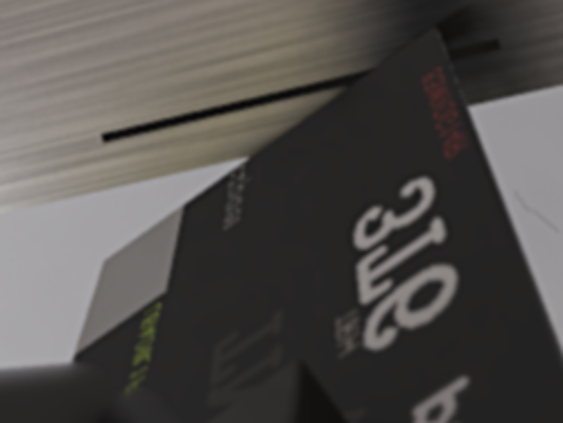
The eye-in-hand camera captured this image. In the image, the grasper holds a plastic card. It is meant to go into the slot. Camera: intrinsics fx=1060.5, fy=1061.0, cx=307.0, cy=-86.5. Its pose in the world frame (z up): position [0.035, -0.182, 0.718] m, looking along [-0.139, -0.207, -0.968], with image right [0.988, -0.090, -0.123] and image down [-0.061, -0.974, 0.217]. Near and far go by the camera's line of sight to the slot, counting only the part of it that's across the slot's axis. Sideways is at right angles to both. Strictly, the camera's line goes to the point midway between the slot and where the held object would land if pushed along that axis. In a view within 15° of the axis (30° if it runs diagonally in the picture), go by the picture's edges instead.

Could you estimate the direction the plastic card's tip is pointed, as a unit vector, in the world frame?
[-0.13, 0.02, -0.99]

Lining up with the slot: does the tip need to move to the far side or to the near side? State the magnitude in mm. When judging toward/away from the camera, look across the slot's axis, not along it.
7.7 mm to the near side

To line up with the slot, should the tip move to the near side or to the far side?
Near side

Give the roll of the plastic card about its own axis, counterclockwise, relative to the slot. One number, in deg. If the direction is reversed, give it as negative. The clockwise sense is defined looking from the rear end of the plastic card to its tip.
21

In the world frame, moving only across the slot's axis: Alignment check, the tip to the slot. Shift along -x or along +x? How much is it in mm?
3.7 mm +x

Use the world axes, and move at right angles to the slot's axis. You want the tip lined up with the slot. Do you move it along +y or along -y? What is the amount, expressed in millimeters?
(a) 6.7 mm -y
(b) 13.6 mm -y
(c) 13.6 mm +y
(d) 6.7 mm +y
d

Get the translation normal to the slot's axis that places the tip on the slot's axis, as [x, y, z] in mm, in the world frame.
[3.7, 6.7, -0.6]

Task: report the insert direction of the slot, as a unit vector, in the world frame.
[0.02, -0.11, -0.99]

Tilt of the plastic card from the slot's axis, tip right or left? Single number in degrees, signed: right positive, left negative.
-12

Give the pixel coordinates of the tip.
[267, 148]

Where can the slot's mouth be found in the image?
[293, 92]

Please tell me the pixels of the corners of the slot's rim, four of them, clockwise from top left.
[106, 132], [491, 39], [494, 50], [109, 142]

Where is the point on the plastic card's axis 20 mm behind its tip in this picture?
[262, 228]

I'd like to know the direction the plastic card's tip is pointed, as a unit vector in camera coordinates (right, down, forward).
[-0.01, -0.23, 0.97]

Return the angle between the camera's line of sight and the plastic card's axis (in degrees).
26

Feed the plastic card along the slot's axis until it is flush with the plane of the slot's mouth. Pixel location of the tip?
[269, 143]

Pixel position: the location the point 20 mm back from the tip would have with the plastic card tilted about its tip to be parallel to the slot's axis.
[232, 207]
